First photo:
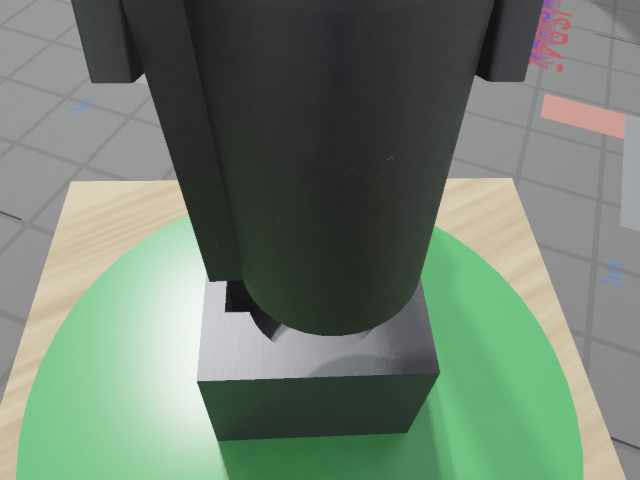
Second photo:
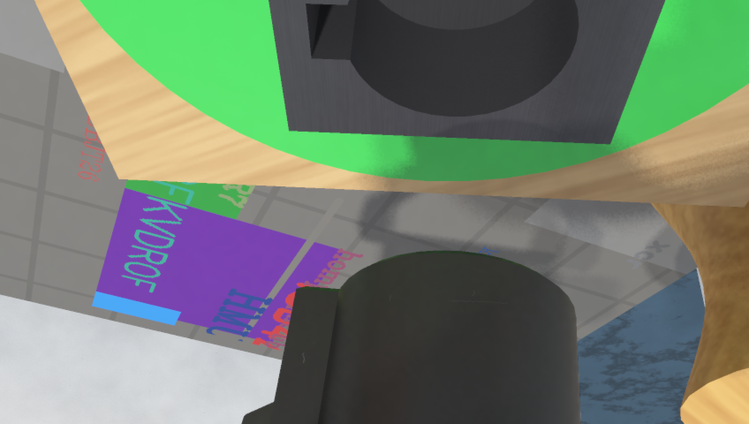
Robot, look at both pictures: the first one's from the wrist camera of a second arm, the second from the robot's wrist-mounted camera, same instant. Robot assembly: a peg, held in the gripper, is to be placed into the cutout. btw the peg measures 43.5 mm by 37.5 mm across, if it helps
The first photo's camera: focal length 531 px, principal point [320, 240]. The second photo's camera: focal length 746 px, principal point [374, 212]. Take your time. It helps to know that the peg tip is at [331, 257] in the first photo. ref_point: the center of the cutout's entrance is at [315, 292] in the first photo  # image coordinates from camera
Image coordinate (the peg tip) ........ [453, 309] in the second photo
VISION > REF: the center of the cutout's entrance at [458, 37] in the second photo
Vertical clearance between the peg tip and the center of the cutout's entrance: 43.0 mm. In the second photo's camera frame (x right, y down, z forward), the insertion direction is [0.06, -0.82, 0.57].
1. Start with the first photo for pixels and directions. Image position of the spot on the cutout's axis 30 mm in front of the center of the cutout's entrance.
[320, 228]

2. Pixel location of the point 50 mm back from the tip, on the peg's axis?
[336, 41]

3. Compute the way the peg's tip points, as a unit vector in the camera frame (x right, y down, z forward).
[0.00, 0.61, 0.80]

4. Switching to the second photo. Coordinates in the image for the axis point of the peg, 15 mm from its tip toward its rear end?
[448, 399]

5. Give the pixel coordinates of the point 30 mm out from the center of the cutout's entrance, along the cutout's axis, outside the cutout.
[459, 174]

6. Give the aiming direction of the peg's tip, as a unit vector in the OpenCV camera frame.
[0.11, -0.81, 0.57]

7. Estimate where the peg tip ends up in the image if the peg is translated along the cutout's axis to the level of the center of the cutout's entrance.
[454, 110]

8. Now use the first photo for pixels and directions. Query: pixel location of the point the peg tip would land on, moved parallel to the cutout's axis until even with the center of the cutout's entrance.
[321, 349]

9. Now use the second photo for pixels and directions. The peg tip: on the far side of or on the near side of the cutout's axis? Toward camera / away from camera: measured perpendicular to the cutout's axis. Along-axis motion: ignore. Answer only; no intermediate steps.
Far side

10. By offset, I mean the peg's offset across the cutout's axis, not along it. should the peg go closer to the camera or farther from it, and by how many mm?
closer to the camera, 18.3 mm

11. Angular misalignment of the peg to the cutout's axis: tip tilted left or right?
Right

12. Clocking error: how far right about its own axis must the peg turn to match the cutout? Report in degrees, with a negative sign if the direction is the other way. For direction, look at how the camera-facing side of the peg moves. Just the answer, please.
1.3
